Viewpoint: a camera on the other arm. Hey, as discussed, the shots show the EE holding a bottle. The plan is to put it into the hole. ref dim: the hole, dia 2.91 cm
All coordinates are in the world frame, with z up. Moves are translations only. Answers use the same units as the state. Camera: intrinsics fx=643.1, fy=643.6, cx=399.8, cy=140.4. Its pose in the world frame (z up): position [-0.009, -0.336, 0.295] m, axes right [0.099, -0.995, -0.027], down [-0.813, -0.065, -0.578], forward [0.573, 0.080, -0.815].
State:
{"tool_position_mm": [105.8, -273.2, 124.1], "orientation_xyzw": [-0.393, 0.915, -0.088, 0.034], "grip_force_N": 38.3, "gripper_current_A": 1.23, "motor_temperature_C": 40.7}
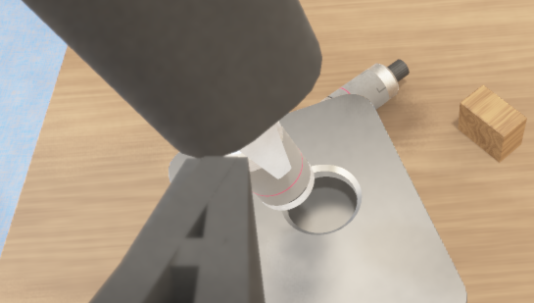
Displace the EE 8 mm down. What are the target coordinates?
[105.8, -273.2, 116.1]
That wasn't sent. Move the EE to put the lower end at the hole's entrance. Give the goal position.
[114.9, -281.1, 99.4]
